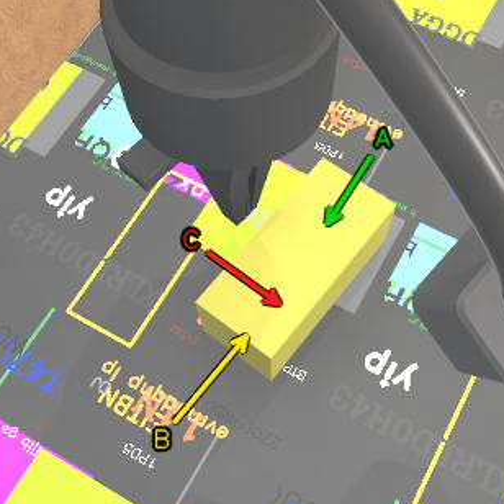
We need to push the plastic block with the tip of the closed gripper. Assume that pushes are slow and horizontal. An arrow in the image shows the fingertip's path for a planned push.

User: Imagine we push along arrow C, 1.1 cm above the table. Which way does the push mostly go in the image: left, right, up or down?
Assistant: right

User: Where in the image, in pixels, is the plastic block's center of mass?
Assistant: (297, 268)

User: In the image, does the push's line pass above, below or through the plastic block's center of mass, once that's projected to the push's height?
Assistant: Below it

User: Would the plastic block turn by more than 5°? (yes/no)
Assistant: yes
